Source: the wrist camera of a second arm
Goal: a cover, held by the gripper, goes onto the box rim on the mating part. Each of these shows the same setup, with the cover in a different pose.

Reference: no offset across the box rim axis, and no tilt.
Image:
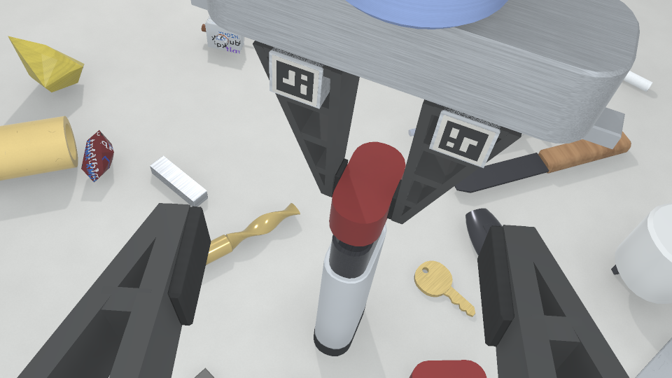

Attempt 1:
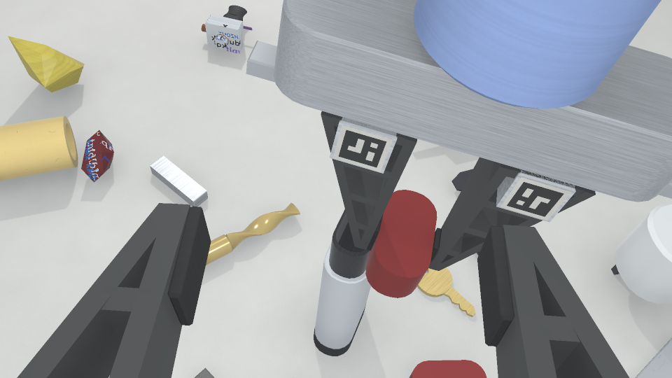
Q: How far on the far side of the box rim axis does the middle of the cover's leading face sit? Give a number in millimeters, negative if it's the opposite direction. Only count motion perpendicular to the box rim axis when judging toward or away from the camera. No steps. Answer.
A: -12
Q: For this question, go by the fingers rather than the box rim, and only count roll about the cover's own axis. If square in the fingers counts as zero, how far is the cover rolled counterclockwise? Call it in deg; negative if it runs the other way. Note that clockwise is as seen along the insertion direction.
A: 0
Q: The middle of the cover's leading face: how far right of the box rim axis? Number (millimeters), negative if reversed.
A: 17
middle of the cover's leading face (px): (395, 253)
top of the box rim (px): (361, 220)

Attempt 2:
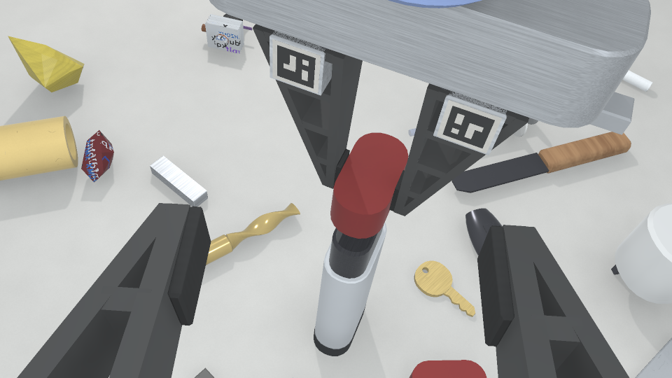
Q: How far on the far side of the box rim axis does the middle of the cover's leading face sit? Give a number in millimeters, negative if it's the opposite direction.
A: 0
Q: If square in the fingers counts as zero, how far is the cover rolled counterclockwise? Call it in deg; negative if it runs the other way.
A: 0
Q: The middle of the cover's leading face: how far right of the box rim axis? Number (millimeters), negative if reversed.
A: 0
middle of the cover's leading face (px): (366, 197)
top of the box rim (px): (361, 220)

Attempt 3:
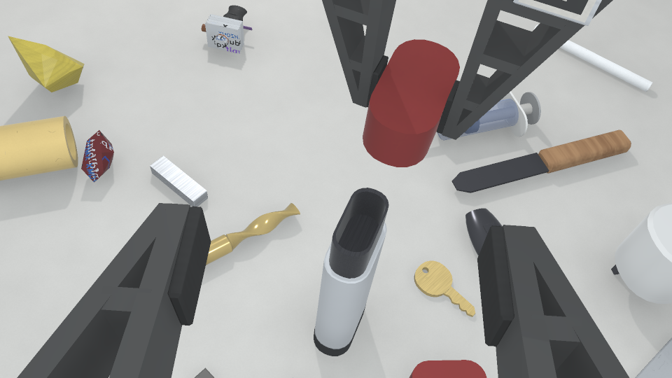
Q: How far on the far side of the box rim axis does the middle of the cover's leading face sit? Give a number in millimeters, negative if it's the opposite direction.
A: -2
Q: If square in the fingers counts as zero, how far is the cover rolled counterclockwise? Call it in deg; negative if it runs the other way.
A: 0
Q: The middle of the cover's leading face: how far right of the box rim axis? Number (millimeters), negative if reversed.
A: 7
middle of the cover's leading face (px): (405, 119)
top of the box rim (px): (361, 220)

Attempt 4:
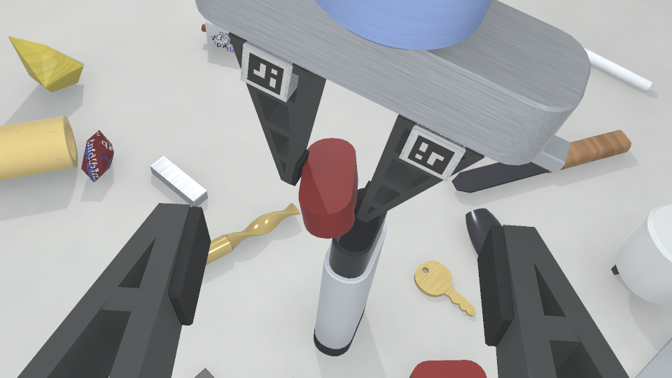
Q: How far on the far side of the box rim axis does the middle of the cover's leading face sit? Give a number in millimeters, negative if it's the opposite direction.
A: 6
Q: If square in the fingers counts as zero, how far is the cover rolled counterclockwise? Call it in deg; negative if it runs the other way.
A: 20
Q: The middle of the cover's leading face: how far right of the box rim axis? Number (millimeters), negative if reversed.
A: -14
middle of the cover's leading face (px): (331, 199)
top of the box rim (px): (361, 220)
